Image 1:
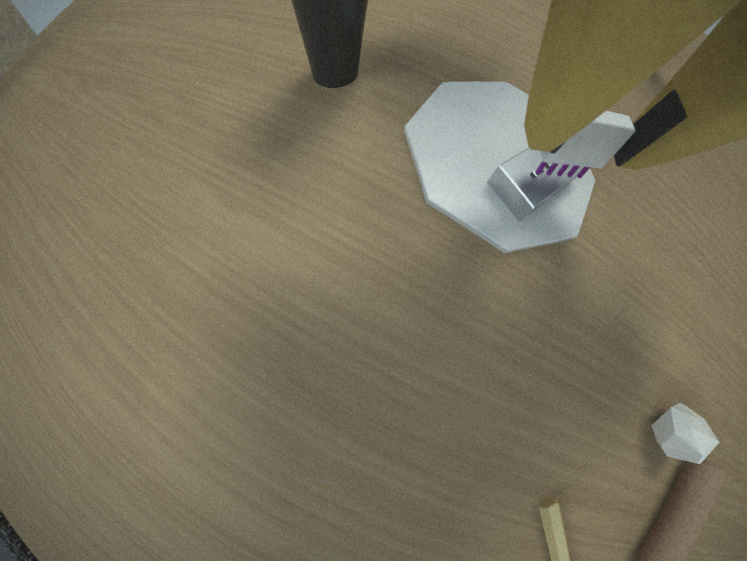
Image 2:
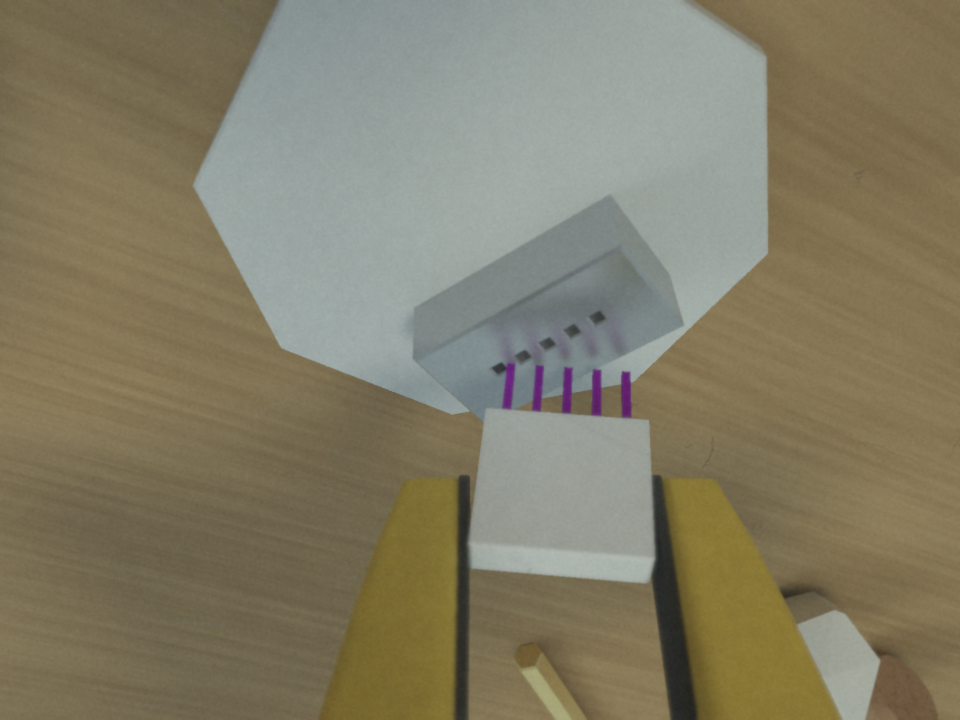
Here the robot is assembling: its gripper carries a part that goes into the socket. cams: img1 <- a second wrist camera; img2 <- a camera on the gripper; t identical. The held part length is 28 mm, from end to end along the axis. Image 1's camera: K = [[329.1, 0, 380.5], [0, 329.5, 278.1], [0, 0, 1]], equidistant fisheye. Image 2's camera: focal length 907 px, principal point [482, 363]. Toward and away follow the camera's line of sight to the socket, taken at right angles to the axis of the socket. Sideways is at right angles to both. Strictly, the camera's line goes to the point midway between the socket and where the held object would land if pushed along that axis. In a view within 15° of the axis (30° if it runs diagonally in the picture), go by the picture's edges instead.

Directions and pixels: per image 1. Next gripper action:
Swing the part's rear end 5° down in the image and 6° away from the camera, pivoting on its tip. Turn it 36° counterclockwise, as seen from its rear end. Move the part 4 mm up in the image. Then guide it straight in.

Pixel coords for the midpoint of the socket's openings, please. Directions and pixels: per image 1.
[547, 165]

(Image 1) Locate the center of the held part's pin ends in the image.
[558, 174]

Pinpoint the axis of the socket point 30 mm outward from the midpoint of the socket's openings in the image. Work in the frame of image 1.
[604, 102]

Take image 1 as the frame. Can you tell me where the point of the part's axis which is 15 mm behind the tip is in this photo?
[580, 146]

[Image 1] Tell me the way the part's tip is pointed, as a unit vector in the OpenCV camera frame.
[0.08, 0.22, 0.97]

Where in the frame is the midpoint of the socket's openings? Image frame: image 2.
[547, 344]

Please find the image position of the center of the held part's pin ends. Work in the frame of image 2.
[568, 370]

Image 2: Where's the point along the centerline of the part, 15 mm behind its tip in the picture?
[563, 466]

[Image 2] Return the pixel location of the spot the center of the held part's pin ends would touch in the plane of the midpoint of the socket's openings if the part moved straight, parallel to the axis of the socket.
[567, 363]

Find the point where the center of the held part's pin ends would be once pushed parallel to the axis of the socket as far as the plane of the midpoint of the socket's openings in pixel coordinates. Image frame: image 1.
[556, 176]

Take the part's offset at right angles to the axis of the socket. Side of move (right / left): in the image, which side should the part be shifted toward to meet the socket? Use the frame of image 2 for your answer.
Left

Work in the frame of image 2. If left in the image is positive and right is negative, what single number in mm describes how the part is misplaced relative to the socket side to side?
-2 mm

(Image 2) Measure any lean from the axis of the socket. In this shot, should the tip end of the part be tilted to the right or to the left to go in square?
It should be tilted to the left.

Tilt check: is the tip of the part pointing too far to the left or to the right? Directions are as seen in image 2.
right
